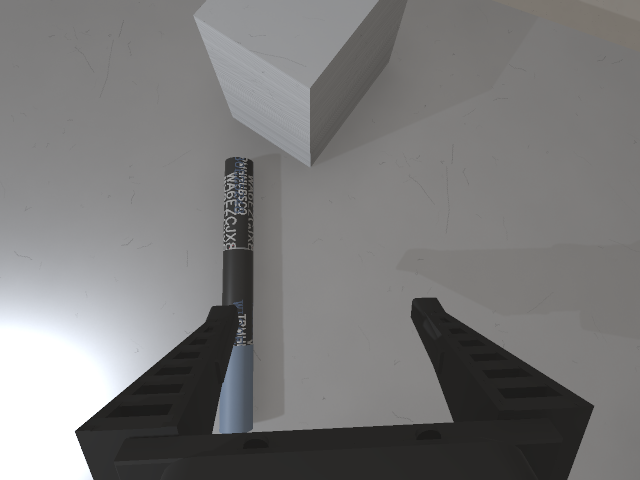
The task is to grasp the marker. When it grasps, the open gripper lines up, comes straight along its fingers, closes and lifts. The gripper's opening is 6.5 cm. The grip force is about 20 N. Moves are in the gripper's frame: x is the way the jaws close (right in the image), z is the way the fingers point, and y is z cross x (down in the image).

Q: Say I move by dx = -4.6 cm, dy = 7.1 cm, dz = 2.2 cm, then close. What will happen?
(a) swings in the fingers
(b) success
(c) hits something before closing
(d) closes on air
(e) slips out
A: b
